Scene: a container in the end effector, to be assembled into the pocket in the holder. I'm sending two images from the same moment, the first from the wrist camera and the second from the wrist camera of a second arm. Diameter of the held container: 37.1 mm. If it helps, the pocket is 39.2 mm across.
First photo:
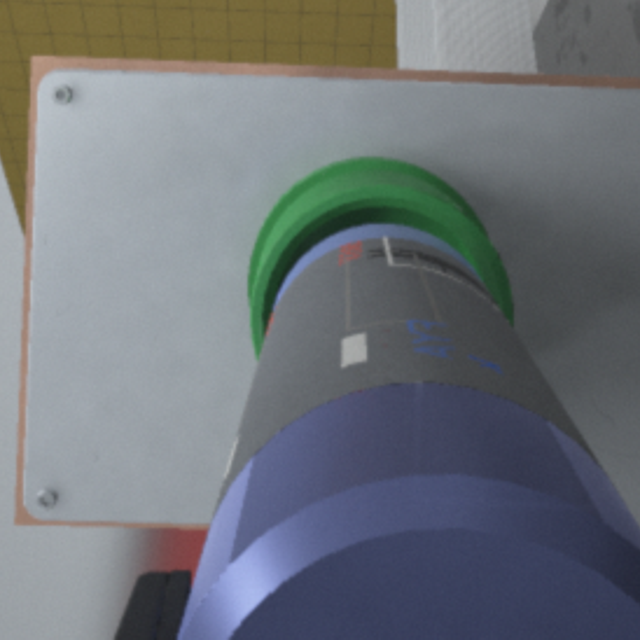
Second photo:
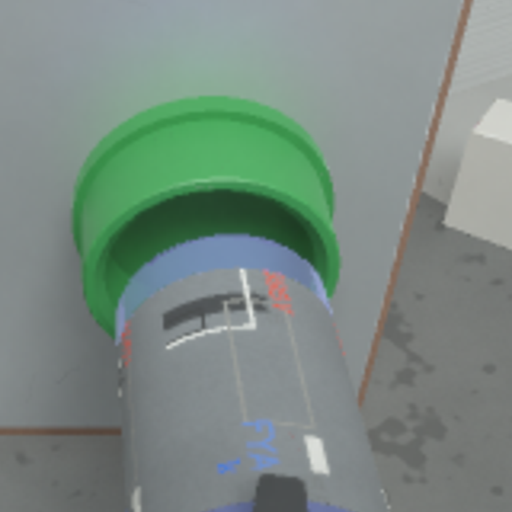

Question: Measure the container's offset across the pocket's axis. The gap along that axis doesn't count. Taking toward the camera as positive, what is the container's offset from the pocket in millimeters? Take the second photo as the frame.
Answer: 0.8 mm
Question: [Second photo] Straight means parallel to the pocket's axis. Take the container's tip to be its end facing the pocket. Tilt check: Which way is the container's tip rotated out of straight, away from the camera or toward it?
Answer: The tip is rotated 2.9° away from the camera.
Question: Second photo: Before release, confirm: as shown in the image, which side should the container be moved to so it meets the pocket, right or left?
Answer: Left
